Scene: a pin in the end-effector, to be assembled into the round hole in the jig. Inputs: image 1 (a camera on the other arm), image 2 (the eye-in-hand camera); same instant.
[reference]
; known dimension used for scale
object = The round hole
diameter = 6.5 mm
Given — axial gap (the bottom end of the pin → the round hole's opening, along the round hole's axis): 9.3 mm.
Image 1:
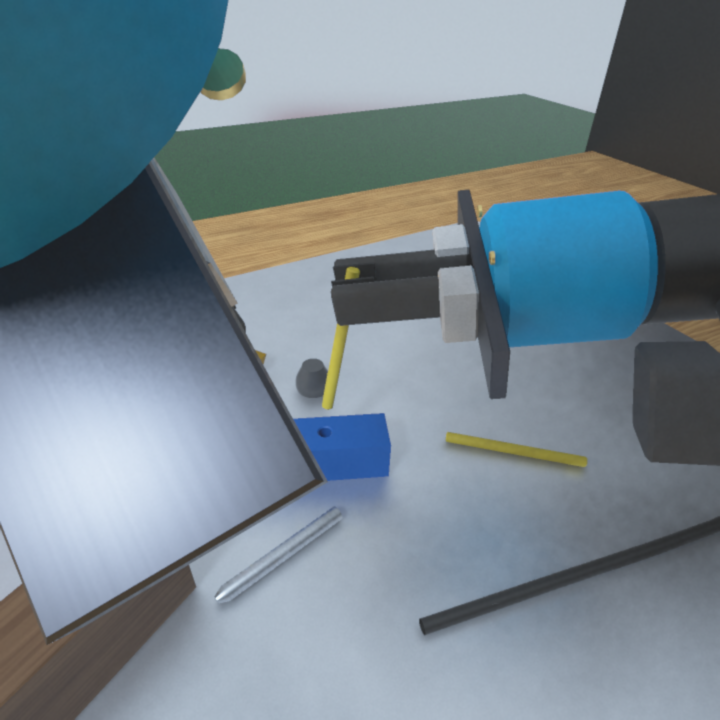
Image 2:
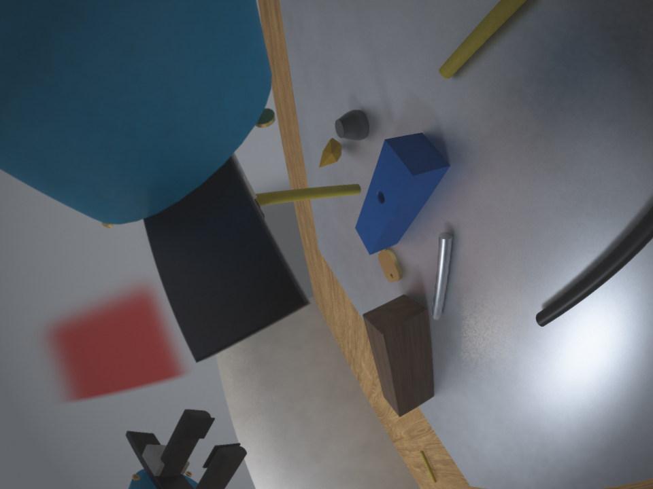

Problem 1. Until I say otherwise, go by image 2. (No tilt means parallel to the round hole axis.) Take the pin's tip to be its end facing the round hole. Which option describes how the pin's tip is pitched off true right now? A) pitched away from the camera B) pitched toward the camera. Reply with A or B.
A

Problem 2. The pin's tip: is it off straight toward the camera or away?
Away, by 6°.

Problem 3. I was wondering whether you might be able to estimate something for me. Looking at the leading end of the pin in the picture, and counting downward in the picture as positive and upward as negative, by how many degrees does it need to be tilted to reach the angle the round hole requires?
-11°

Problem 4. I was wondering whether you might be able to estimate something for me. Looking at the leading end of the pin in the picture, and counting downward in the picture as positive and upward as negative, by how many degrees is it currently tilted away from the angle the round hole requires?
+11°

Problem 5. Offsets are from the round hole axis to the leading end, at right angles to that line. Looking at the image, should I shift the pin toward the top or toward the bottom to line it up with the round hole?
Shift it toward the bottom of the image.

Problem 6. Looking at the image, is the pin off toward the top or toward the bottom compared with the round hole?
It's off toward the top of the image.

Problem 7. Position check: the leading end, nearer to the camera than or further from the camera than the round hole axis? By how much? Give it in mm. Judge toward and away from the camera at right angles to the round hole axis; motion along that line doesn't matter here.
2.2 mm further

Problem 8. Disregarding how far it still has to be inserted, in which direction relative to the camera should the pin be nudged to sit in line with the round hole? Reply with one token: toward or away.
toward
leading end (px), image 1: (327, 407)
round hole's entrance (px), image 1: (325, 431)
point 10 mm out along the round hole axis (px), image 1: (324, 416)
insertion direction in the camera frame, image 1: [-0.02, 0.79, 0.61]
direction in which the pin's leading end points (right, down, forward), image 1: [-0.18, 0.85, 0.49]
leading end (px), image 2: (358, 189)
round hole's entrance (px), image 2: (380, 196)
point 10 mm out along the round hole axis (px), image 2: (363, 202)
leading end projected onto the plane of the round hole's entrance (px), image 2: (374, 184)
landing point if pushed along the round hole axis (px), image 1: (327, 420)

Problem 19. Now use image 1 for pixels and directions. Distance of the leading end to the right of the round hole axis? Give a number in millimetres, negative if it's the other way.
1.4

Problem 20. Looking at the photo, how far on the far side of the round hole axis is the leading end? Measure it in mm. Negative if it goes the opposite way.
7.3

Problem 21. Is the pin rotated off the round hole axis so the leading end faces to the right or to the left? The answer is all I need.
left

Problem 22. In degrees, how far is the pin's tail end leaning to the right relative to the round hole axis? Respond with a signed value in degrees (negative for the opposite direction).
10
